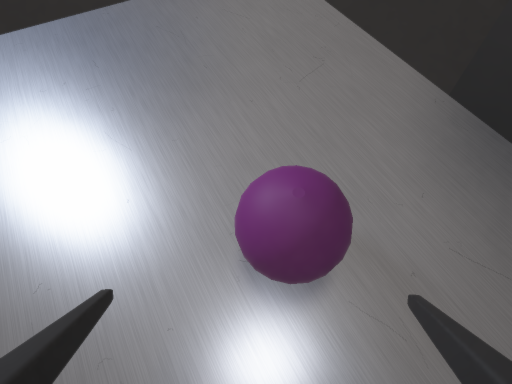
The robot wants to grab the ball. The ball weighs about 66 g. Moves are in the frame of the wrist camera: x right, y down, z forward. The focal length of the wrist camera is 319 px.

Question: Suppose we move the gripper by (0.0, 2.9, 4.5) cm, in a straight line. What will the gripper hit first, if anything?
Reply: Nothing

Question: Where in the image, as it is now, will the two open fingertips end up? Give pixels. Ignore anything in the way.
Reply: (154, 323) and (364, 327)

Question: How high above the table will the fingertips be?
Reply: 0.8 cm
